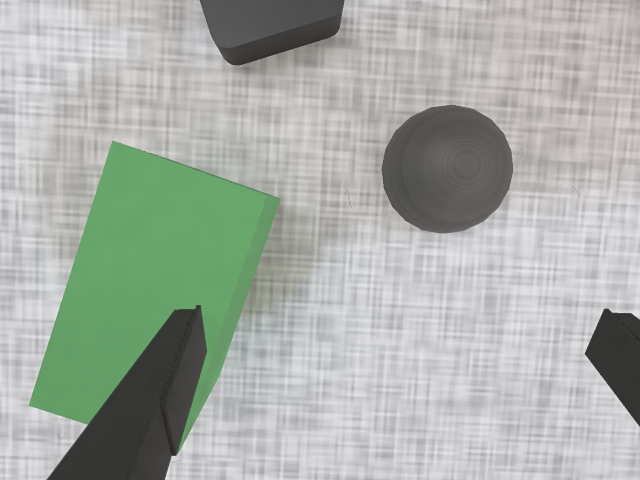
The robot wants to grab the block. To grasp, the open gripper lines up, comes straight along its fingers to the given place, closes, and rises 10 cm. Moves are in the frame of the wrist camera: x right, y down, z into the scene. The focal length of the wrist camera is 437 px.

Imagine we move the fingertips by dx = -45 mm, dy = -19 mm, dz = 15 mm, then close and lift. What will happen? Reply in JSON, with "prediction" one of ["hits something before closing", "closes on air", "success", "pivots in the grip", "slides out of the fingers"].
{"prediction": "slides out of the fingers"}

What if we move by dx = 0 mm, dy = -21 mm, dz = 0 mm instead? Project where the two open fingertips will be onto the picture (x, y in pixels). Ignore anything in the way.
[205, 221] and [594, 226]

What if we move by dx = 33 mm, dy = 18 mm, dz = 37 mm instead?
[353, 364] and [626, 366]

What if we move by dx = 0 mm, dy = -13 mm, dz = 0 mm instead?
[204, 264] and [593, 269]

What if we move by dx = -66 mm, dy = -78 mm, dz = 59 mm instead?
[54, 60] and [290, 65]
